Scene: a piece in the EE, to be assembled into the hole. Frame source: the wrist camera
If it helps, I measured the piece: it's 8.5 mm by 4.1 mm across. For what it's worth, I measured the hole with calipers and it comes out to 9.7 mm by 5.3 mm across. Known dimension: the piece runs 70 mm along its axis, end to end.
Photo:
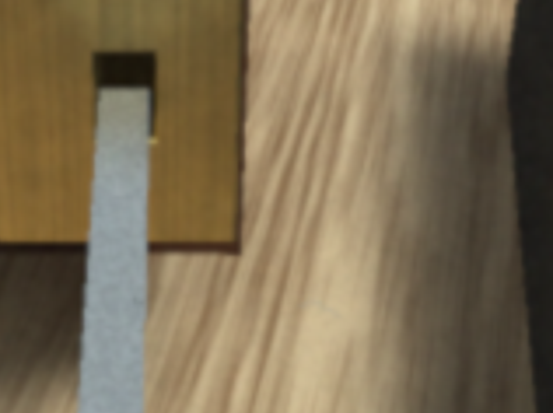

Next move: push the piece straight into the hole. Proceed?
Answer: Yes. It's lined up and straight, so guide it straight in.

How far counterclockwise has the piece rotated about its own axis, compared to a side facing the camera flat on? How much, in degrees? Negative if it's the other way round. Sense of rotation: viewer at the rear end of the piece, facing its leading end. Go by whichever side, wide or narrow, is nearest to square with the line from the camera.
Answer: 2
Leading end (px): x=124, y=127
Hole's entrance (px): x=125, y=98
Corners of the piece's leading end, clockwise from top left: x=99, y=88, x=147, y=88, x=148, y=165, x=101, y=165
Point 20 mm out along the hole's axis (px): x=118, y=286
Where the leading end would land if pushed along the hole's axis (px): x=125, y=101
